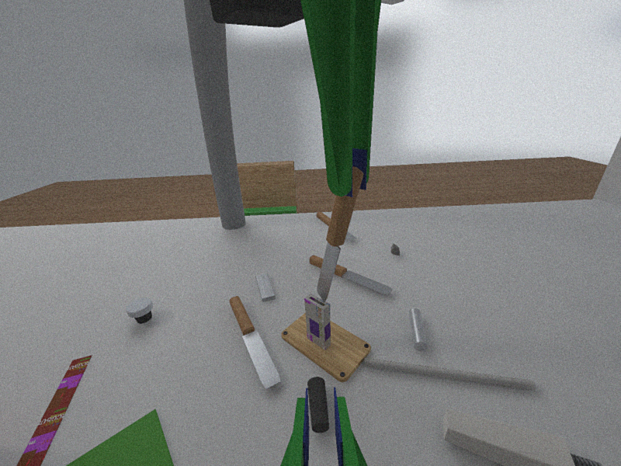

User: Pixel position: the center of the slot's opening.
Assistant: x=317, y=301
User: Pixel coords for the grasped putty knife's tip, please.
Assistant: x=320, y=297
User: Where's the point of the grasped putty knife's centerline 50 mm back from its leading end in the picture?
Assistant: x=329, y=262
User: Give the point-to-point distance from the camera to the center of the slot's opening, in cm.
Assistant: 28.6 cm
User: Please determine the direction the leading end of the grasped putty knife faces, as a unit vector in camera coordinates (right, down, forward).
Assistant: [-0.14, 0.79, 0.60]
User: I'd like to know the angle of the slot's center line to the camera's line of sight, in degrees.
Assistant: 49°
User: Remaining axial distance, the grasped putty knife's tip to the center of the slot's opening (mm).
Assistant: 2.0 mm
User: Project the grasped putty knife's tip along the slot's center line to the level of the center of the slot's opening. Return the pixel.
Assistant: x=320, y=298
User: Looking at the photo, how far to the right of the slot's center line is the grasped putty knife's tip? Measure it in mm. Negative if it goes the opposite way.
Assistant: 4.2
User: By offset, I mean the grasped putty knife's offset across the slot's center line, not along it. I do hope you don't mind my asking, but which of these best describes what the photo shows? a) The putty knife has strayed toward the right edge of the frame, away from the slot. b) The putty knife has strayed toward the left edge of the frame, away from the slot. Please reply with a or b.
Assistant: a
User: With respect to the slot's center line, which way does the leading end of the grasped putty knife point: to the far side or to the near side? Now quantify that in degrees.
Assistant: Far side, 10°
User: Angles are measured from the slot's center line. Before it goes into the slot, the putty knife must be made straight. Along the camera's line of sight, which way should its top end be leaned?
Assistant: Away from the camera
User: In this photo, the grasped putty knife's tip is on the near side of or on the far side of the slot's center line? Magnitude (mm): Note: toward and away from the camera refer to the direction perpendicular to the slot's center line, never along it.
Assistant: Far side, 3.7 mm
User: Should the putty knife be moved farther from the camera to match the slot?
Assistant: No
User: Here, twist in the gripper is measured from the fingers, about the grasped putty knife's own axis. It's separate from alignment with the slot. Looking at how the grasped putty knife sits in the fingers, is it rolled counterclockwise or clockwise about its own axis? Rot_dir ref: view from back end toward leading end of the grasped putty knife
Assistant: Clockwise
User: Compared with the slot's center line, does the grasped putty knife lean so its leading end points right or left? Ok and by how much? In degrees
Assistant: Left, 11°
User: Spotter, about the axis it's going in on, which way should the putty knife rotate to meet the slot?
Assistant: Counterclockwise
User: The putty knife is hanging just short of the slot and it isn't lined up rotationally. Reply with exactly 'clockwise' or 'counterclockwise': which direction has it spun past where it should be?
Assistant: clockwise
